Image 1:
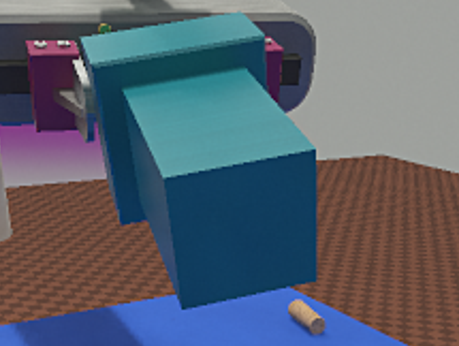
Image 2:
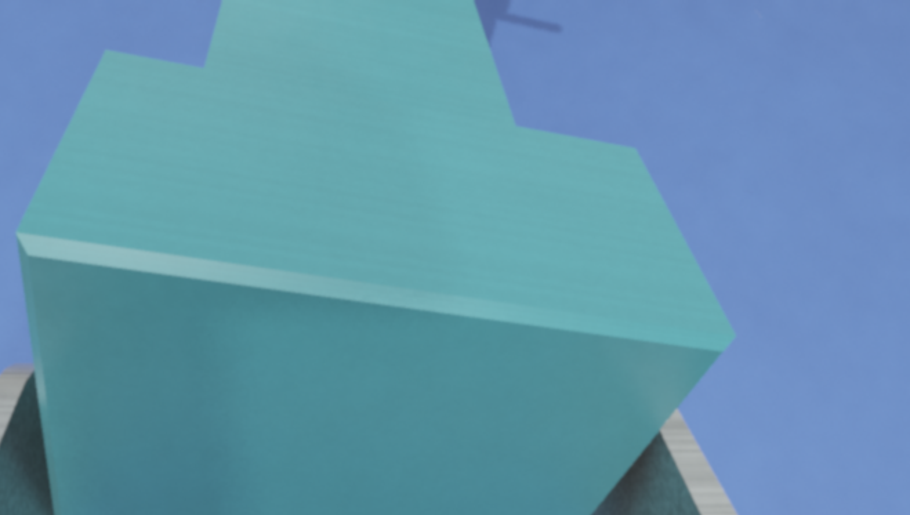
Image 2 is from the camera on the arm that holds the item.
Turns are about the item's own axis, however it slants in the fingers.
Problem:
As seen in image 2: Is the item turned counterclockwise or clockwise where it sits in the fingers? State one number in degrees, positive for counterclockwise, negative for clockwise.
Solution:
-8

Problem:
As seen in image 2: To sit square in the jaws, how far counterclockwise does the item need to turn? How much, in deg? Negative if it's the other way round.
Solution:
8
